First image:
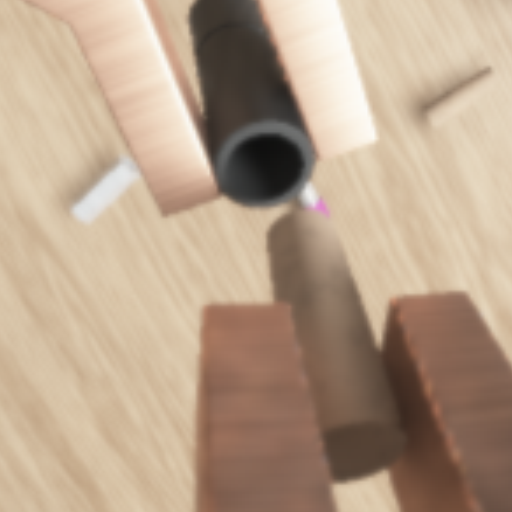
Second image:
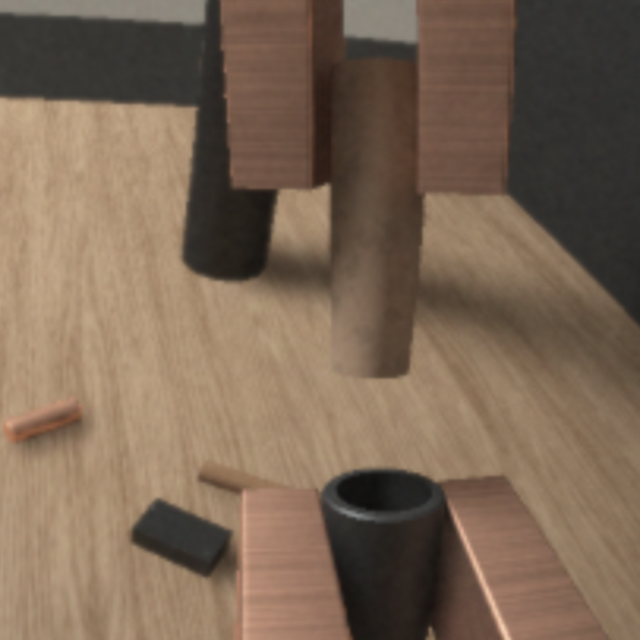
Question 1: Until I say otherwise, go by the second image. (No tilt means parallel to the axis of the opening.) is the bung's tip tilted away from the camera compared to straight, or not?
no
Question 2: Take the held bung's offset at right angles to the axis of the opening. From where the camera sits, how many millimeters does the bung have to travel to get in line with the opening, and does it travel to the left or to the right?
3 mm, to the right
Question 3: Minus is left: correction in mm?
3 mm
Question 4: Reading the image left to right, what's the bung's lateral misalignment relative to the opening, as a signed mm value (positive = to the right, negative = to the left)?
-3 mm
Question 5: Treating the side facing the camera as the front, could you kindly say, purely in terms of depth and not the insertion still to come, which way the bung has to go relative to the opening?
Toward the front
